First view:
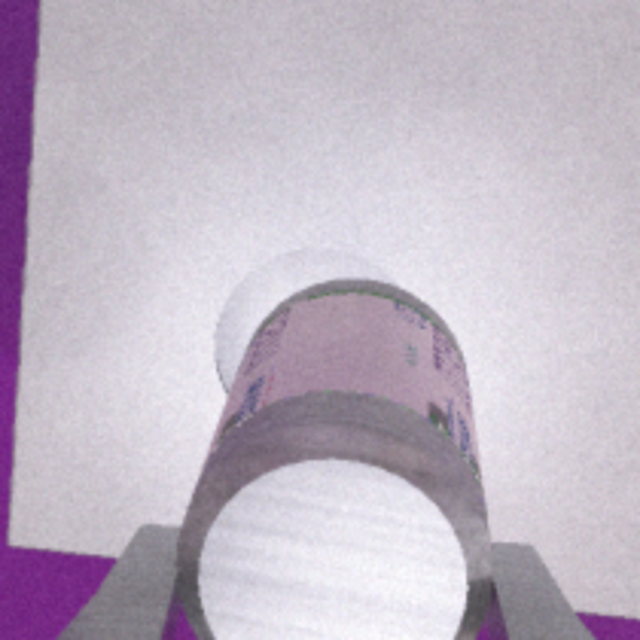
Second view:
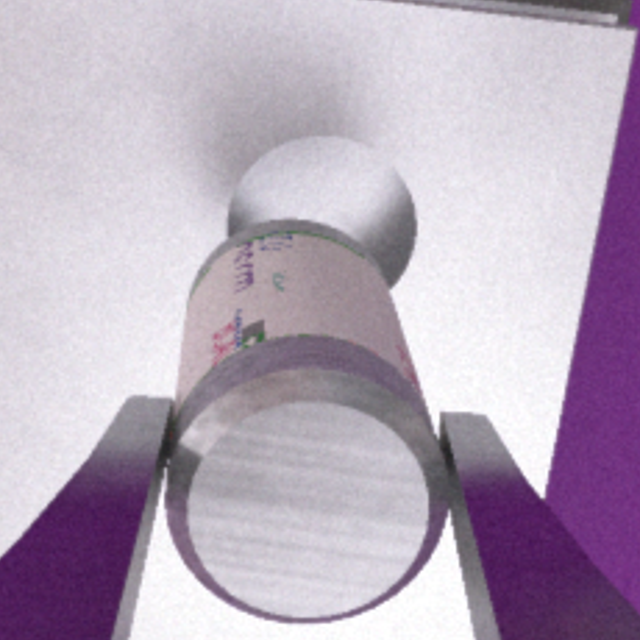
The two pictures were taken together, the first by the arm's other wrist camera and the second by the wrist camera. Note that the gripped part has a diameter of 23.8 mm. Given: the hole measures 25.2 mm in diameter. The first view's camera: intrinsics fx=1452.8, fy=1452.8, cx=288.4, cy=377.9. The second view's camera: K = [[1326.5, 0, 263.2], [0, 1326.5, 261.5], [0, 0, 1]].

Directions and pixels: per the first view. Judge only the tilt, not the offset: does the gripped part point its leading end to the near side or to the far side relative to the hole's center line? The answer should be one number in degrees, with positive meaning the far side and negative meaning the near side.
0

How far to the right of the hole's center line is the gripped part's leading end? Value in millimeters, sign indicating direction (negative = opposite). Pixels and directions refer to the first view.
4

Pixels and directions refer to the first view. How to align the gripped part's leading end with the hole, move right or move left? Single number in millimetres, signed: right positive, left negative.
-4

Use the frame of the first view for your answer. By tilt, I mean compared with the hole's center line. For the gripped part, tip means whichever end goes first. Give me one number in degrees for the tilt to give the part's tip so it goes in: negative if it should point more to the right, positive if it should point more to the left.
+3°

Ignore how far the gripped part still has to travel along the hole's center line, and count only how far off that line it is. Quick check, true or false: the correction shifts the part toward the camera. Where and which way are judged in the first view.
False

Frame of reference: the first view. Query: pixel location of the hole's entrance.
(317, 349)

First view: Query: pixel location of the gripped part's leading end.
(354, 384)

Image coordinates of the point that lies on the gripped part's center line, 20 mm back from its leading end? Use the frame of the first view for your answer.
(346, 451)

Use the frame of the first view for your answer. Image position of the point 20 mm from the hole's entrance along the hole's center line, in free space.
(315, 402)

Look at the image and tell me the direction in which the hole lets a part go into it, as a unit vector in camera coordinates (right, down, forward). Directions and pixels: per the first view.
[0.03, -0.30, 0.95]

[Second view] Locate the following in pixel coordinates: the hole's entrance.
(321, 229)

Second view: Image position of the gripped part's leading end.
(288, 312)

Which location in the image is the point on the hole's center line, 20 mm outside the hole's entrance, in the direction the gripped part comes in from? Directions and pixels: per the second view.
(323, 277)

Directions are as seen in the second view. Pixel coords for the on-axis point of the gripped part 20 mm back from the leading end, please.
(295, 379)

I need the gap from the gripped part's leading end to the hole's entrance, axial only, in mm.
23 mm

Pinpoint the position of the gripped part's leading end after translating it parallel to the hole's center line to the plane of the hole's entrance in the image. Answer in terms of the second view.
(291, 252)

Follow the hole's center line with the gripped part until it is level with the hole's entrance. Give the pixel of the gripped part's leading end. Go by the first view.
(351, 324)
